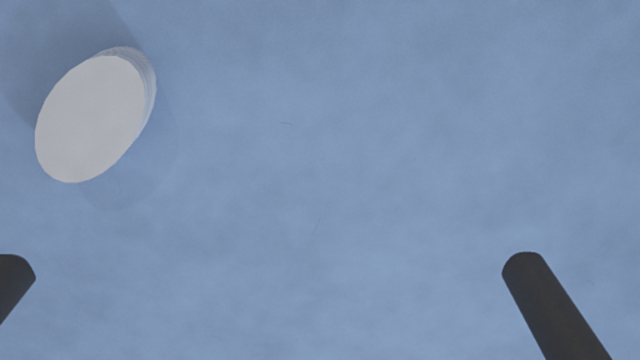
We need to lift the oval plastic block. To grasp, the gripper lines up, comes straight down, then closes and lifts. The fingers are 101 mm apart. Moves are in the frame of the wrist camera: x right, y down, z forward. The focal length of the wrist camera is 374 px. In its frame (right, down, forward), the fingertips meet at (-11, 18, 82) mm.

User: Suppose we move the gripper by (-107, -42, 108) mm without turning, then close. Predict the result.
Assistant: It's held firmly, and lifts cleanly.
